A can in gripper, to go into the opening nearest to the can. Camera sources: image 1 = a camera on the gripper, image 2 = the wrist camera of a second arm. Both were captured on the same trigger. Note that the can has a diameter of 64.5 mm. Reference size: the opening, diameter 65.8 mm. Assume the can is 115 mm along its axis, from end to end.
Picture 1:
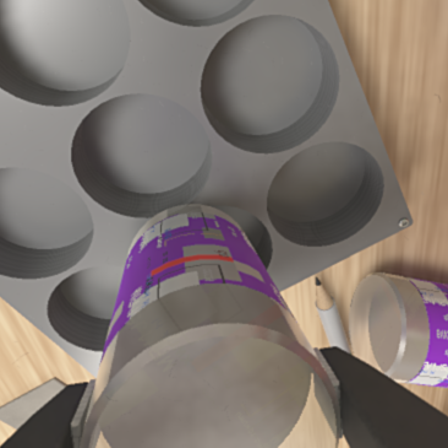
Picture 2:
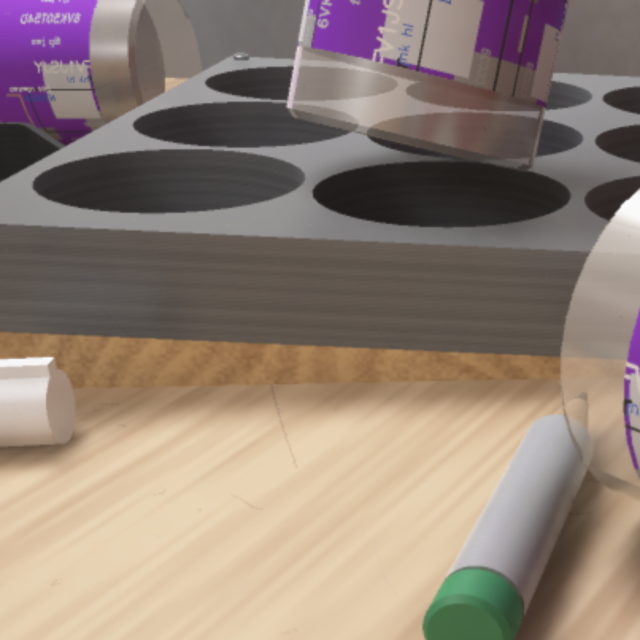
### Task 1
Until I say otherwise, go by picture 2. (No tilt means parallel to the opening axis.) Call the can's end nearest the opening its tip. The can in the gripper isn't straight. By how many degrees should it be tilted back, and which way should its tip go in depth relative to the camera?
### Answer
13°, tip away from the camera

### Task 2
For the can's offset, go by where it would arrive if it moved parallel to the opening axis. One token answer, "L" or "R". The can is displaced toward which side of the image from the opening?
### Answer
L

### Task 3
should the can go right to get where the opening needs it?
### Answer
yes

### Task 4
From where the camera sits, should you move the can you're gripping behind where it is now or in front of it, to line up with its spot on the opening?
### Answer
In front

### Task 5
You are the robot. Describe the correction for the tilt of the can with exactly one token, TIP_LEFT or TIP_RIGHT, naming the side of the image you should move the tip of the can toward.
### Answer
TIP_RIGHT

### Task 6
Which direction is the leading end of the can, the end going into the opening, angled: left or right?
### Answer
left
